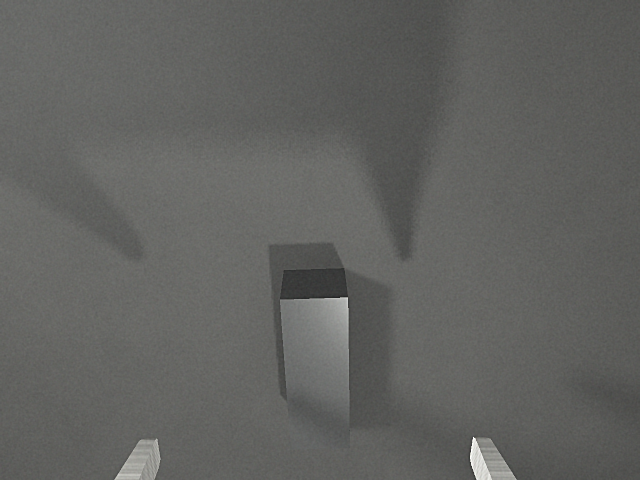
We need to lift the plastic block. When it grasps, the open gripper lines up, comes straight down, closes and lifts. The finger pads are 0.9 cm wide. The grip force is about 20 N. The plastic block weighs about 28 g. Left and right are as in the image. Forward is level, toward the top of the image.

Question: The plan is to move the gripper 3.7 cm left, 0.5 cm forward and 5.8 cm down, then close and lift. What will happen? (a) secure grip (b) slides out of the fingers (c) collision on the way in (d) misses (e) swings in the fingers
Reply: c

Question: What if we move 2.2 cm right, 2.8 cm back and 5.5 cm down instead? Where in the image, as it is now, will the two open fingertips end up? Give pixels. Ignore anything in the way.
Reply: (265, 395) and (478, 394)

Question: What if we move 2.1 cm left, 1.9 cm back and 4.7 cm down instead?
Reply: (143, 390) and (370, 390)

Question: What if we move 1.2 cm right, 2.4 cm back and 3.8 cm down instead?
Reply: (233, 417) and (467, 416)

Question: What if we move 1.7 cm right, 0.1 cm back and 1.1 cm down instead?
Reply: (231, 420) and (520, 419)

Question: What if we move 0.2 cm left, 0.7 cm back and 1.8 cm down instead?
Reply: (173, 420) and (445, 419)
